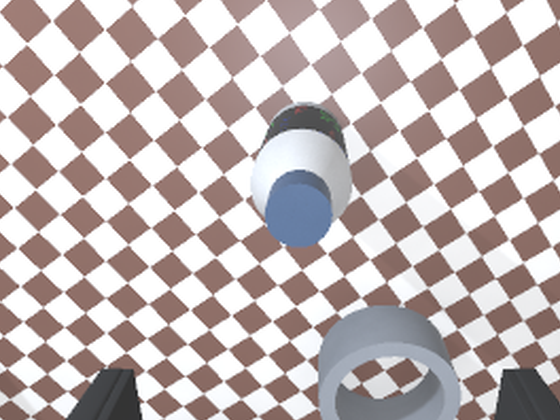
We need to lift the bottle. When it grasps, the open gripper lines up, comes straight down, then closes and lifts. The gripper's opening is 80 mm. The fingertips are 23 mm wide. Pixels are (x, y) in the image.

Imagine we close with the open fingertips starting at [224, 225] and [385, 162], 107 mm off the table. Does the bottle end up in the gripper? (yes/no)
yes
